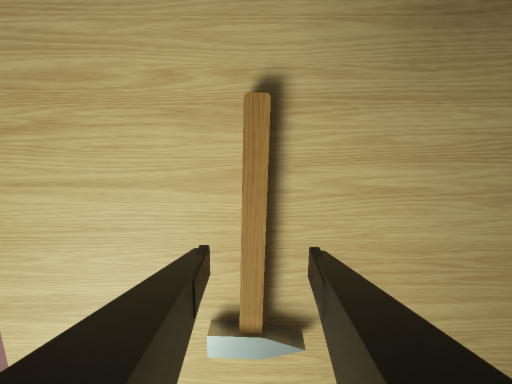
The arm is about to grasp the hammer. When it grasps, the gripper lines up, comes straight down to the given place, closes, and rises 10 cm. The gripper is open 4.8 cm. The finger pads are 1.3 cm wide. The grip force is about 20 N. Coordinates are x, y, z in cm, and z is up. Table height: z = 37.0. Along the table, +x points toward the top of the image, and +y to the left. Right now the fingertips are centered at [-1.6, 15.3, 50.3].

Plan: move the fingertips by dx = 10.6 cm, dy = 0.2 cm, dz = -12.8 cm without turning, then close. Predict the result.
The fingers miss it, and close on air.

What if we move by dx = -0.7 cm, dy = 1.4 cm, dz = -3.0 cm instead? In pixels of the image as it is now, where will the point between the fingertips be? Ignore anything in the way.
[235, 249]
